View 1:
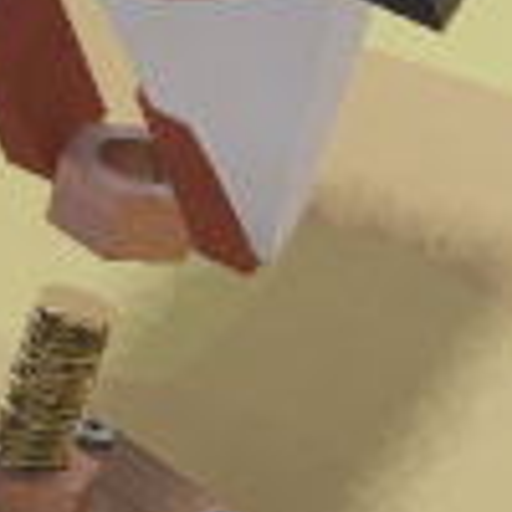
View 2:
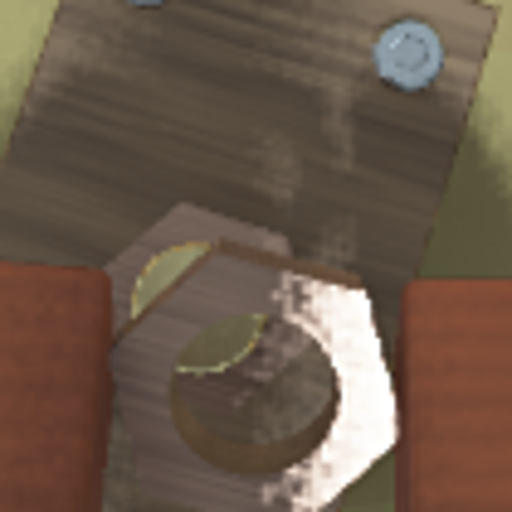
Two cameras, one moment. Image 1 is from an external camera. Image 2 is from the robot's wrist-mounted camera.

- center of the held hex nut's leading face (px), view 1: (124, 227)
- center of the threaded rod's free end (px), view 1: (77, 302)
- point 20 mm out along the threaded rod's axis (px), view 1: (146, 100)
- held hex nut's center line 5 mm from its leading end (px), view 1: (137, 177)
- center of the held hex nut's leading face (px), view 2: (255, 369)
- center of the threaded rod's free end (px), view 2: (198, 308)
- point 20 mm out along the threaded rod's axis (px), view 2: (187, 307)
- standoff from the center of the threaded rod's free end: 9.5 mm
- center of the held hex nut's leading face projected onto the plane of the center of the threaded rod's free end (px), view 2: (253, 364)
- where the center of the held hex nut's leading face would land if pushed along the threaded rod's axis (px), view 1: (91, 324)
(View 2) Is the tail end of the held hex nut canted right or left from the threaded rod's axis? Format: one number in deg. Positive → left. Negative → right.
0.7
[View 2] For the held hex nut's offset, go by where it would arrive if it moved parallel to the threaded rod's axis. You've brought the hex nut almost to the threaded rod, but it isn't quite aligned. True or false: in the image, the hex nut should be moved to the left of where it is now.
True
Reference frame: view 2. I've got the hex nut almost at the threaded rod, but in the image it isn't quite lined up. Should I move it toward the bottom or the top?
top
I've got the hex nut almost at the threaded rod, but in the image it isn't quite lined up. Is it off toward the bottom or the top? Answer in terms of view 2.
bottom
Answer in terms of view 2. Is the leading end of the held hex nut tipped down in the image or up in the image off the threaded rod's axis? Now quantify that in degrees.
up, 9.4°
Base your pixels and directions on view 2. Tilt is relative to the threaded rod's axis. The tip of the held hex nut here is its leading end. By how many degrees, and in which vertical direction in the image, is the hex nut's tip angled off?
9.4° up
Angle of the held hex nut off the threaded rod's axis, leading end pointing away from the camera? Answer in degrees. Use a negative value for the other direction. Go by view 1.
8.5
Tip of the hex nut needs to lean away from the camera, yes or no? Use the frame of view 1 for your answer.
No
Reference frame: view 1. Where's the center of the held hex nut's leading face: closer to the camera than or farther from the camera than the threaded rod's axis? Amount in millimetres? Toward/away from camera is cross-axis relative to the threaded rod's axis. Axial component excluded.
closer, 4.2 mm
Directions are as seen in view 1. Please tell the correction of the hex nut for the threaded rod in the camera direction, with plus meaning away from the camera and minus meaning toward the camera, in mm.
+4.2 mm
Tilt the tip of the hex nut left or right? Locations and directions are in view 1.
Left
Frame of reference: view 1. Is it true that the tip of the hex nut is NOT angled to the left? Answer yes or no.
yes
